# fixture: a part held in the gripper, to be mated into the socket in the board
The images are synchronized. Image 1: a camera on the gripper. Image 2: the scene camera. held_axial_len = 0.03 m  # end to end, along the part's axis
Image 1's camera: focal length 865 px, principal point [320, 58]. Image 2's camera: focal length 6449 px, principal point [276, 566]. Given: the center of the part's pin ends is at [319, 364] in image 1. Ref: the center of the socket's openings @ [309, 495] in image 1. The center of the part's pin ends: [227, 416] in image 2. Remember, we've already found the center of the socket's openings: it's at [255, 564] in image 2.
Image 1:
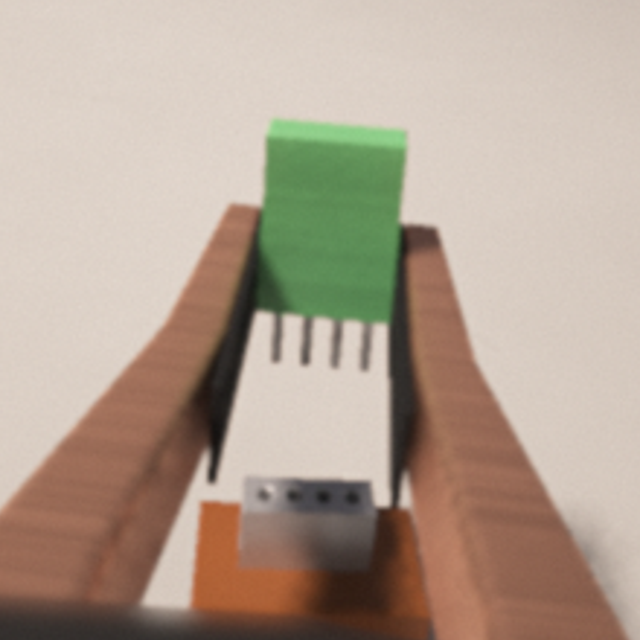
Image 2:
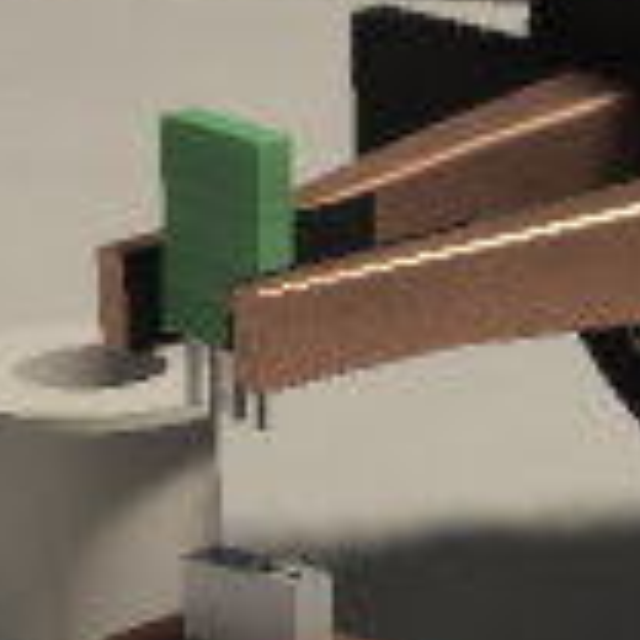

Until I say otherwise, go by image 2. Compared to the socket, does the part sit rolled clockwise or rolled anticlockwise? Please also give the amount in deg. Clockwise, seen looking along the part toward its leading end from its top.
7° clockwise
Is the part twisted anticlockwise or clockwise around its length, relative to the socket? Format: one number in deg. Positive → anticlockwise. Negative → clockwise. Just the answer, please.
-7
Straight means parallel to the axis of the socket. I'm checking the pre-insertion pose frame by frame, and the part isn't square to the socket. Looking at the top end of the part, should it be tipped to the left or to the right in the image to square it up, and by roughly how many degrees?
To the left, about 2°
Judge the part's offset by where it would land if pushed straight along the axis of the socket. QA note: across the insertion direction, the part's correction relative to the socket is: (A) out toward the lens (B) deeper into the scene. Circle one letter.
B
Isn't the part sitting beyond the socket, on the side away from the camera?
No
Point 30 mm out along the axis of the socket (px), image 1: [333, 278]
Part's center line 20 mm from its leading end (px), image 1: [331, 214]
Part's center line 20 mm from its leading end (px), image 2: [226, 223]
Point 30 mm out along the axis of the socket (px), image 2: [243, 278]
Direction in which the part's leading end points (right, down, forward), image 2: [0.00, 0.95, 0.32]
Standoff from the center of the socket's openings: 16 mm
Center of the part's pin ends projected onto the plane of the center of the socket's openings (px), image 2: [234, 572]
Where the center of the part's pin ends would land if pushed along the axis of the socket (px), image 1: [307, 475]
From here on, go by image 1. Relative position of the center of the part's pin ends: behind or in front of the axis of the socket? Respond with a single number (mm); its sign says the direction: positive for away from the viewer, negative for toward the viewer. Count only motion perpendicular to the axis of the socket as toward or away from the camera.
3
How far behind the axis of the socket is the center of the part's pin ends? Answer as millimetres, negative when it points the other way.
3
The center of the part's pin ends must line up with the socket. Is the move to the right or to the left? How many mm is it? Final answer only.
0 mm
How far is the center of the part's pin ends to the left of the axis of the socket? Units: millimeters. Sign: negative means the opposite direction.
0
